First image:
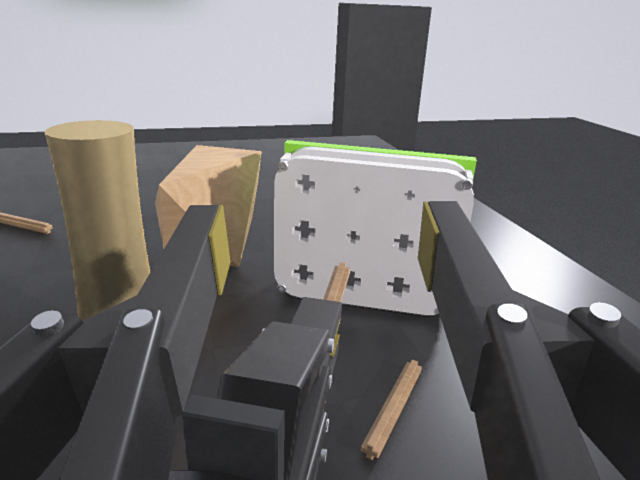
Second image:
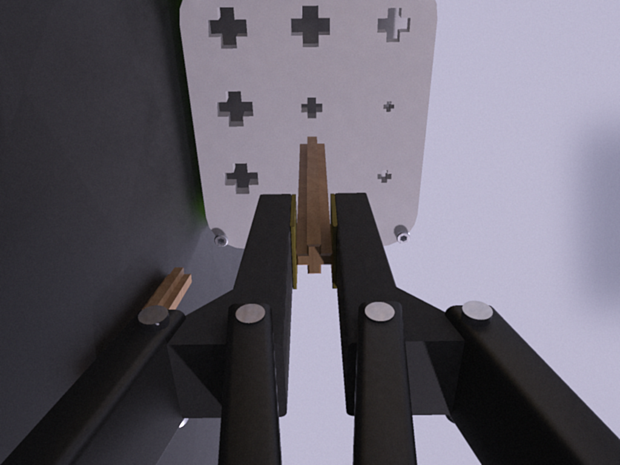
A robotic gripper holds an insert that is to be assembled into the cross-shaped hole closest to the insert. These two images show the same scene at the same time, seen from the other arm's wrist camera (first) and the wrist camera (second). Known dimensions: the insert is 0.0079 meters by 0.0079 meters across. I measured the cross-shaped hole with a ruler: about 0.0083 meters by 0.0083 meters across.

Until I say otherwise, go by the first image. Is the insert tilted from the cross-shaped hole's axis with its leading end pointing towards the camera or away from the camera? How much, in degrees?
0 deg
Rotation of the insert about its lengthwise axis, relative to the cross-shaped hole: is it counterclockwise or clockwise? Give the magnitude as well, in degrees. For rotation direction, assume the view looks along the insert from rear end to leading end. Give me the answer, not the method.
0 deg
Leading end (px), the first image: [342, 268]
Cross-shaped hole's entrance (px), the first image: [352, 237]
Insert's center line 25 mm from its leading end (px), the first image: [334, 293]
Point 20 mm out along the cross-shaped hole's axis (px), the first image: [348, 252]
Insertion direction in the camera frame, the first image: [0.19, -0.42, 0.89]
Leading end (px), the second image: [312, 147]
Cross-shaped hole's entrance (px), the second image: [311, 108]
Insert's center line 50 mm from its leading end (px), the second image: [313, 227]
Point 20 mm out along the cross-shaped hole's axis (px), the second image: [311, 126]
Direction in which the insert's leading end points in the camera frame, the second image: [0.00, -0.52, 0.85]
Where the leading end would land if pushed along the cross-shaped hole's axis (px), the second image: [311, 107]
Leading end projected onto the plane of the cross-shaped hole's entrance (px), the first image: [352, 237]
